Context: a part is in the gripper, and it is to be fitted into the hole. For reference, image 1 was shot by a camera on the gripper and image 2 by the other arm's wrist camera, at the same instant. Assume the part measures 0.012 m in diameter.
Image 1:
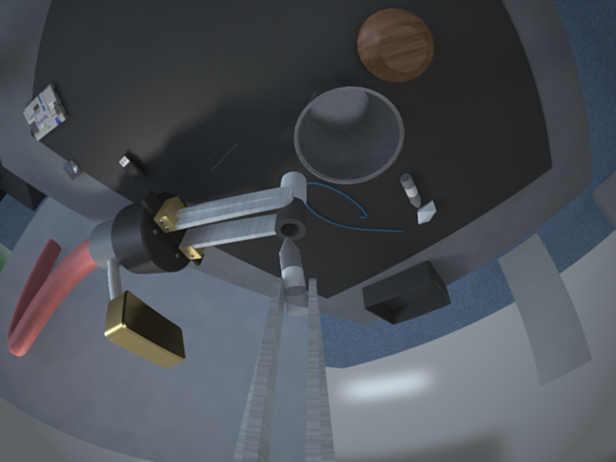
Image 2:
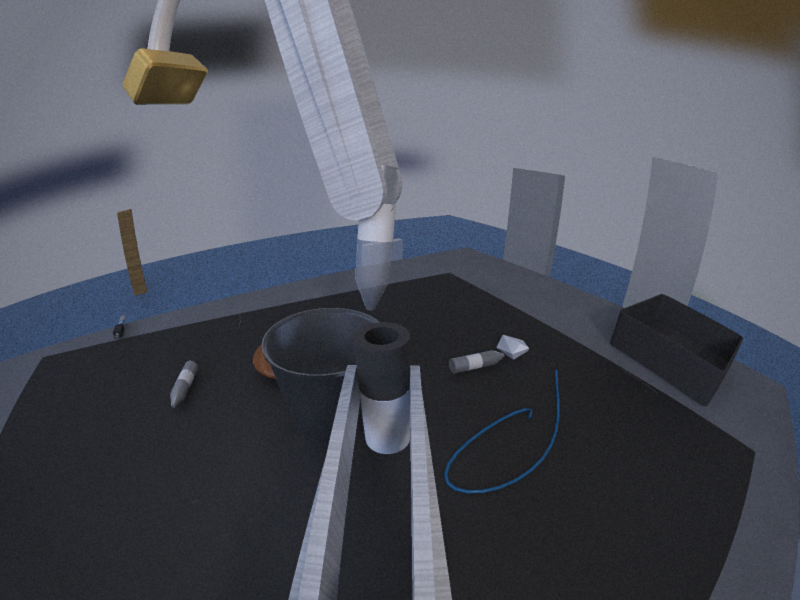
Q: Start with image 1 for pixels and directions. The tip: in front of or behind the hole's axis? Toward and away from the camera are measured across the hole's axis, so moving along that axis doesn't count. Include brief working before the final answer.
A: Image 1: tip at (287, 238), hole at (290, 230)
Image 2: tip at (370, 309), hole at (381, 335)
Let g be the gap along the axis, d the offset away from image 1's camera, and s the offset to the right in image 1
s ≈ -1.3 mm
In image 1 it looks 5.6 mm out along the axis: 0.72 g + 0.7 d = 5.6
In image 2 it looks 9.6 mm out along the axis: 0.86 g - 0.24 d + 0.45 s = 9.6
Solving: g = 10.9 mm, d = -3.2 mm
Answer: in front

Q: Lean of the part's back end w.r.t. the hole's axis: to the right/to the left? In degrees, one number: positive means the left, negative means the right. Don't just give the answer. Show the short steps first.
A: Tip at (287, 238)
30 mm back along its center line: (293, 280)
If it were straight, that would be at (284, 279)
The difference has a component of 9.4 px to the right
At about 1.81 px/mm, that's 9.4 / 1.81 = 5.2 mm
Its back end leans asin(5.2 / 30) = 10° that way, so its tip points to the left
Answer: -10

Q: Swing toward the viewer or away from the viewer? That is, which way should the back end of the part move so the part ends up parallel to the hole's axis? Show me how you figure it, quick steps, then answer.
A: Tip at (287, 238)
30 mm back along its center line: (293, 280)
If it were straight, that would be at (284, 279)
The difference has a component of 1.0 px away from the viewer
At about 0.98 px/mm, that's 1.0 / 0.98 = 1.0 mm
Its back end leans asin(1.0 / 30) = 2° that way, so its tip points toward the viewer
Answer: toward
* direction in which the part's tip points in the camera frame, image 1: [-0.17, -0.74, 0.65]
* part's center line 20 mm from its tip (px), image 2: (374, 253)
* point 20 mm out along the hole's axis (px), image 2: (379, 285)
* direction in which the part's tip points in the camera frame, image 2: [-0.09, 0.96, 0.27]
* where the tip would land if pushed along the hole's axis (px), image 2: (372, 335)
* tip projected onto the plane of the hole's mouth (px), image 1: (288, 226)

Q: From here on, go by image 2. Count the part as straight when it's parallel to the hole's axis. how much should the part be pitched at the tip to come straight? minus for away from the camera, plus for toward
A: -8°
